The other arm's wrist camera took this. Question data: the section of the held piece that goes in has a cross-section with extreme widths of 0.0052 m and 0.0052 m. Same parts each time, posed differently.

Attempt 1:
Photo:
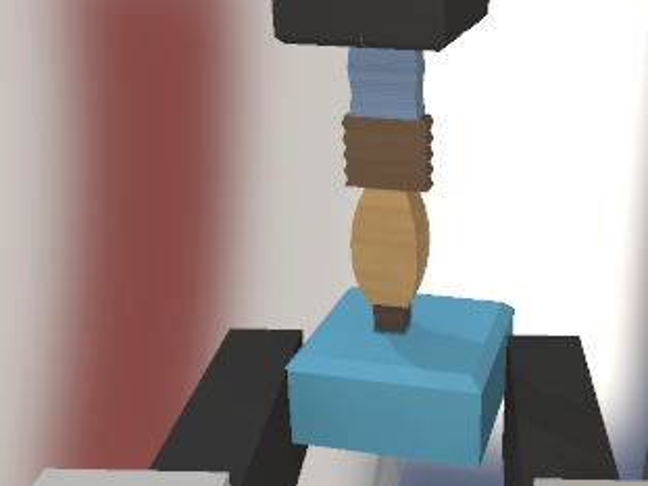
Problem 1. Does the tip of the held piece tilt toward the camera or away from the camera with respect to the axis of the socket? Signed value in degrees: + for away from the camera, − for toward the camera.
0.0
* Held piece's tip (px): [393, 325]
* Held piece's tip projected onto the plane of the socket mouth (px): [393, 326]
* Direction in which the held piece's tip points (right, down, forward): [-0.01, 0.89, 0.46]

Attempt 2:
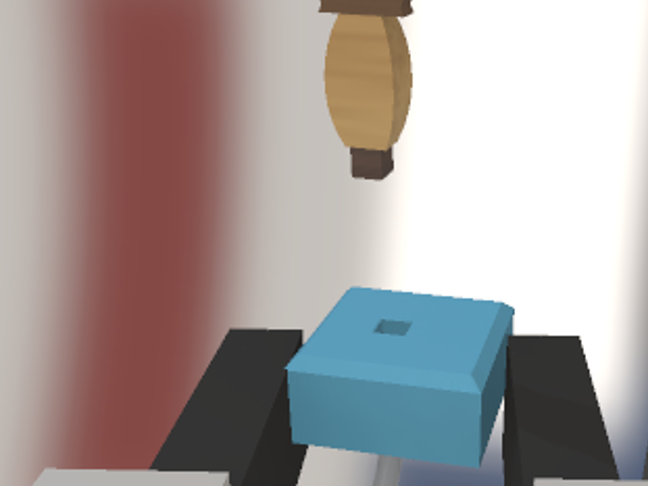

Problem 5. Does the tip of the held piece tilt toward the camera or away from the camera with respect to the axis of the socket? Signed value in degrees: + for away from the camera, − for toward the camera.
1.2
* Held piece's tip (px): [372, 174]
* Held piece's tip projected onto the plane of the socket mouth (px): [377, 318]
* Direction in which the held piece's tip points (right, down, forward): [-0.01, 0.88, 0.48]

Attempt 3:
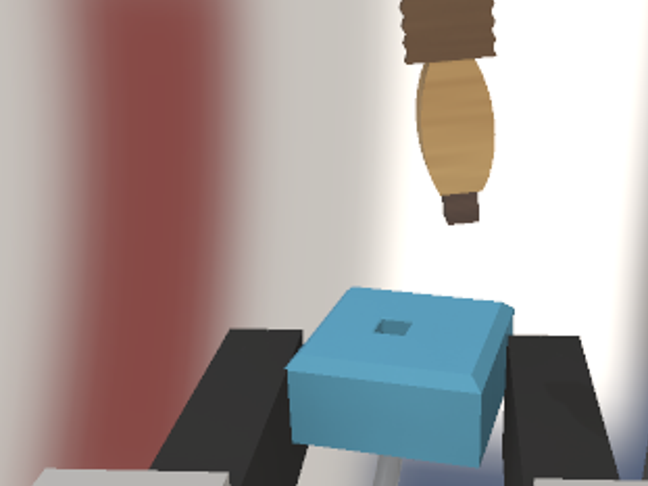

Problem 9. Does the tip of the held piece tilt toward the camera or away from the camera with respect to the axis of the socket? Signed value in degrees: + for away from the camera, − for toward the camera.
-2.2
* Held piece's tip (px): [461, 219]
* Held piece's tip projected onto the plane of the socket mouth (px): [459, 330]
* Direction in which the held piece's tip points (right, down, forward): [0.07, 0.90, 0.43]

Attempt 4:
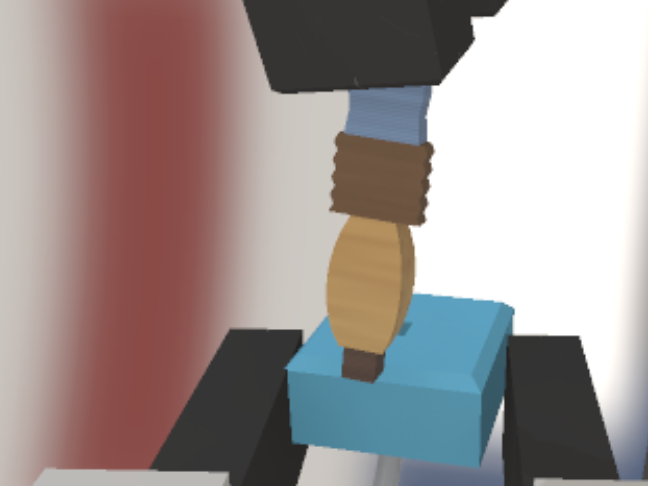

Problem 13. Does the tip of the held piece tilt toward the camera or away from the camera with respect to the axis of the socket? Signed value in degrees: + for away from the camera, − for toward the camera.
-6.6
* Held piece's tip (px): [362, 374]
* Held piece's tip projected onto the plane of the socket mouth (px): [362, 378]
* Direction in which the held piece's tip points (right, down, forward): [-0.13, 0.93, 0.34]

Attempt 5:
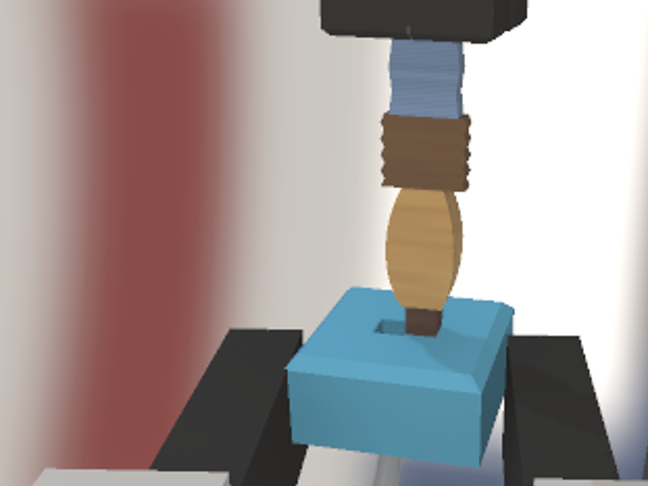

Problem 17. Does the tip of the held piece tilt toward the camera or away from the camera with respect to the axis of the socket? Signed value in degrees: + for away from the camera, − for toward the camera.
-3.3
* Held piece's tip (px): [424, 330]
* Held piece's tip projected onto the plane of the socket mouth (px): [424, 331]
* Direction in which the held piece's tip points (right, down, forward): [-0.03, 0.91, 0.40]

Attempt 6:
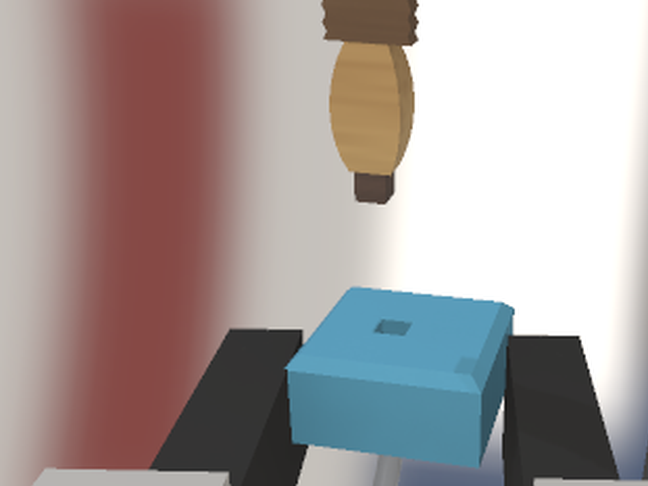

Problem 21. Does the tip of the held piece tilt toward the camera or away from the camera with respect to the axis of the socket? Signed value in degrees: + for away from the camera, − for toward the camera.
2.9
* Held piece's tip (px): [375, 197]
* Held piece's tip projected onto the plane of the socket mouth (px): [379, 320]
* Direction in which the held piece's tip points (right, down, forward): [-0.02, 0.87, 0.50]

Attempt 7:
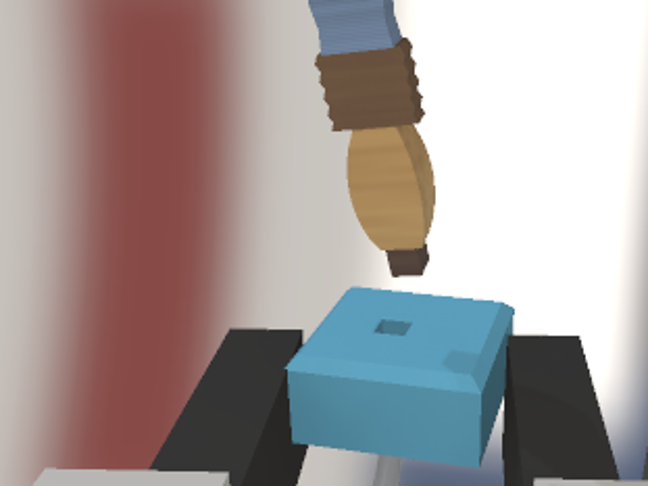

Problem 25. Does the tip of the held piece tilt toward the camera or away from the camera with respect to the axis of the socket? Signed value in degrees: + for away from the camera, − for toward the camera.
4.7
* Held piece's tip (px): [411, 268]
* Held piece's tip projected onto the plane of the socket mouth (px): [412, 334]
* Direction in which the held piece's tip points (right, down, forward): [0.16, 0.83, 0.53]

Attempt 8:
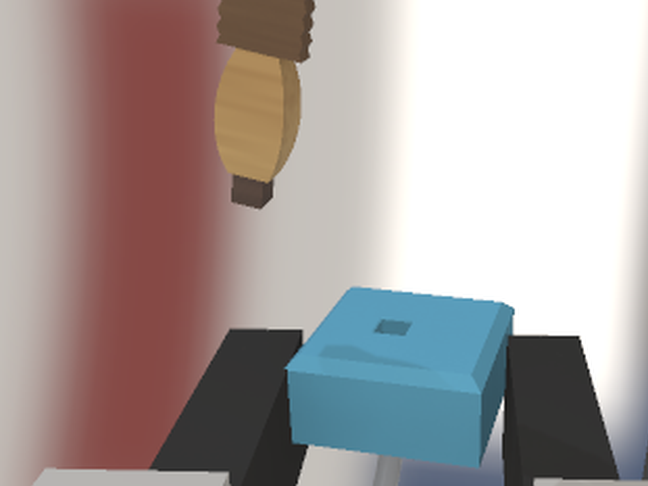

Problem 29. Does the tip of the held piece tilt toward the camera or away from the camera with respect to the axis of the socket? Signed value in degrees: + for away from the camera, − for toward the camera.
4.7
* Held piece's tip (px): [251, 200]
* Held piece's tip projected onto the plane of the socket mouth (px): [262, 312]
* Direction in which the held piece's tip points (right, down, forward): [-0.19, 0.85, 0.50]
